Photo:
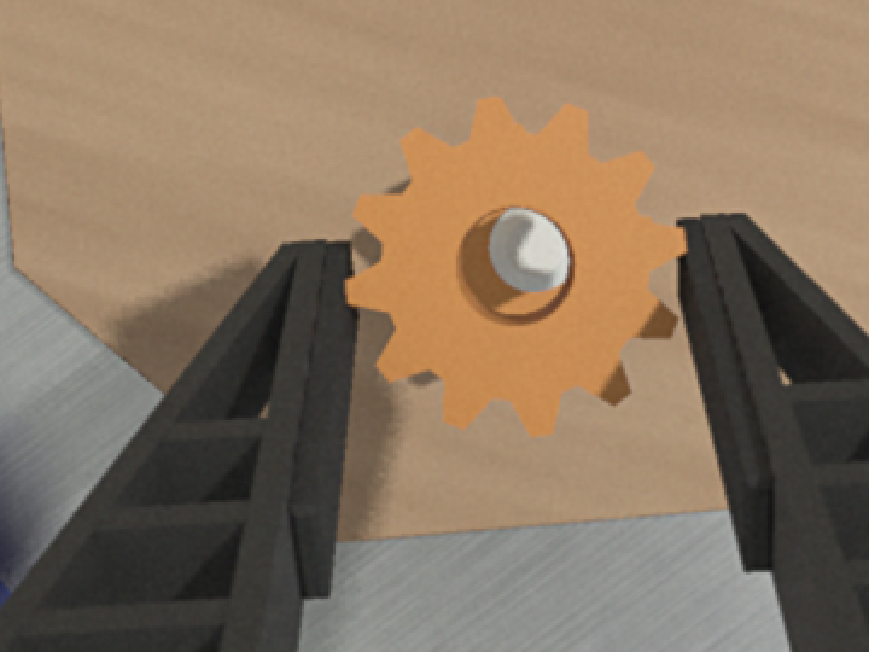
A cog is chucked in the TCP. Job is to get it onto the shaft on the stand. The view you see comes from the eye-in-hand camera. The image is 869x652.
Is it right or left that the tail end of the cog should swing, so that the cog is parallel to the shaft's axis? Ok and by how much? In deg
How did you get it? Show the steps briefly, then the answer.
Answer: Leading end at [515, 261]
10 mm back along its center line: [515, 264]
If it were straight, that would be at [515, 264]
The difference has a component of 0.1 px left
At about 13.14 px/mm, that's 0.1 / 13.14 = 0.0 mm
Its tail end leans asin(0.0 / 10) = 0° that way
Answer: 0°
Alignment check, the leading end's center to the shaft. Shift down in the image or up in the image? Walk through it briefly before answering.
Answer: Leading end at [515, 261], shaft at [534, 247]
Gap along the axis ≈ 15.4 mm
Pushed straight on, it lands at [514, 257]
Its miss has a component of 10.4 px down in the image
Scale that way ≈ 10.97 px/mm
Offset = 10.4 / 10.97 = 0.9 mm
Answer: up
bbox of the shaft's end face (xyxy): [505, 218, 563, 276]
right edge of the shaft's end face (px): [563, 247]
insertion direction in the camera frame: [0.02, 0.01, 1.00]
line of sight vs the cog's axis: 1°
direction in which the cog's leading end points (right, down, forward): [0.02, 0.01, 1.00]
